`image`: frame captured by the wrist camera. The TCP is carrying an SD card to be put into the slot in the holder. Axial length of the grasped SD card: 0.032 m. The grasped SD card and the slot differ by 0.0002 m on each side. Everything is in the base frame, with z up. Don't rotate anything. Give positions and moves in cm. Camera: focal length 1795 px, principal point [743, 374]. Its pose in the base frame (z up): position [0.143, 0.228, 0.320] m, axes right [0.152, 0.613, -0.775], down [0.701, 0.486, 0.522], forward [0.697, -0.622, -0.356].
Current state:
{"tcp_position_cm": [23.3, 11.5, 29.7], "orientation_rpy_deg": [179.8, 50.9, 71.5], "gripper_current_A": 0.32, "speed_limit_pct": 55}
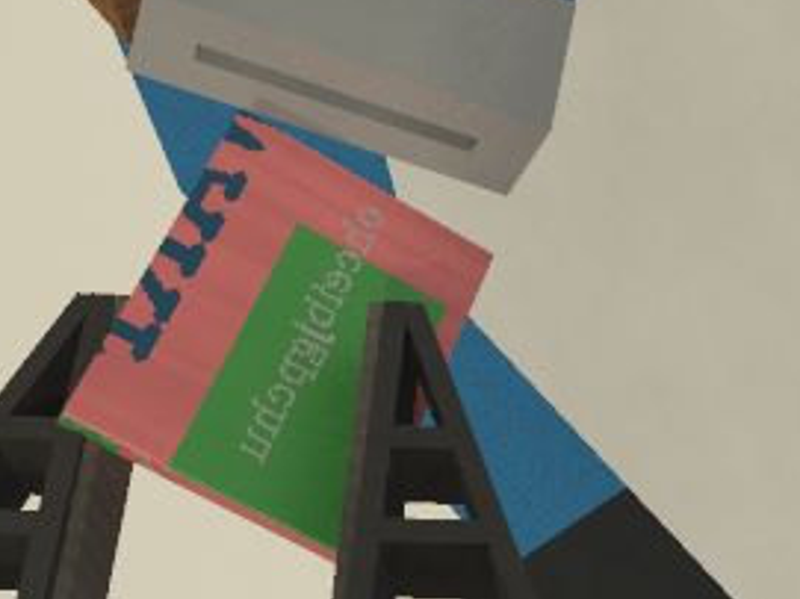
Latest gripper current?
0.32 A
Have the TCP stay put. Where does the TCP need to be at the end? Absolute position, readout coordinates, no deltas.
[23.3, 11.5, 29.7]
